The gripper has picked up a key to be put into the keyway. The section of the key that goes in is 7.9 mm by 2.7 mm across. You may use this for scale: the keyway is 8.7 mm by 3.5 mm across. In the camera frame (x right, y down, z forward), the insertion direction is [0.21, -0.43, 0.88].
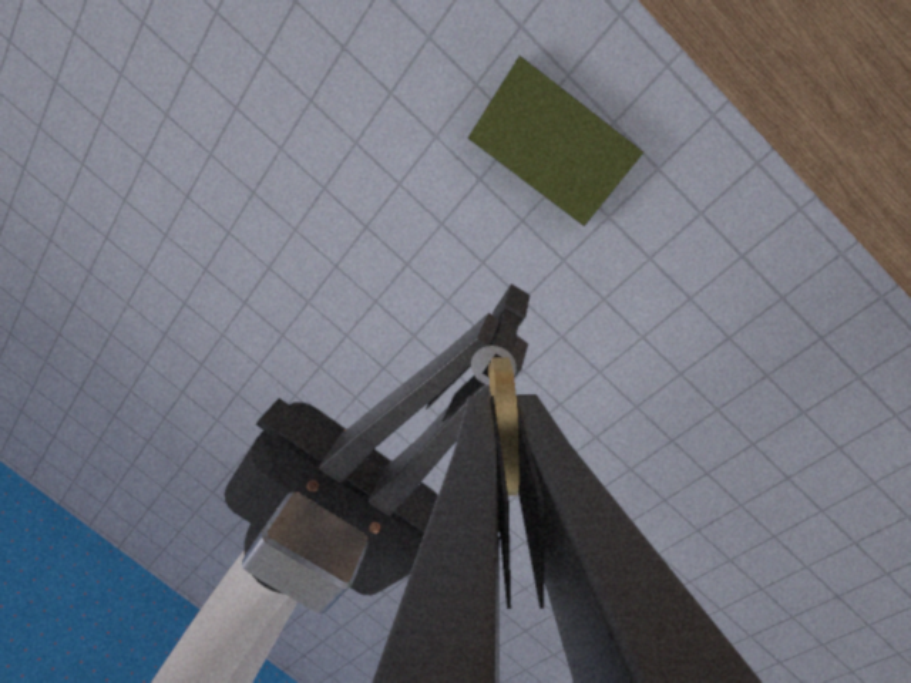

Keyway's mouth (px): (493, 366)
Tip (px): (493, 368)
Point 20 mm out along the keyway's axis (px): (483, 402)
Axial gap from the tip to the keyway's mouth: 1 mm
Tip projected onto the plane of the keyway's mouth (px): (493, 367)
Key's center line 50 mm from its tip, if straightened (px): (460, 483)
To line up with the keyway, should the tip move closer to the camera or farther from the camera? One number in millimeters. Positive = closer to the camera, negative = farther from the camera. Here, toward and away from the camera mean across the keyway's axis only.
0
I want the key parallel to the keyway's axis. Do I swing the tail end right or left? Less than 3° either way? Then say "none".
Left
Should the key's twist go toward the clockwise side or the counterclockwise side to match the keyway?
clockwise
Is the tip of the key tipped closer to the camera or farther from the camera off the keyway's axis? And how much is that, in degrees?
Farther, 15.4°
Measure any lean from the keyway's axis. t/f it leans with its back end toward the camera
true
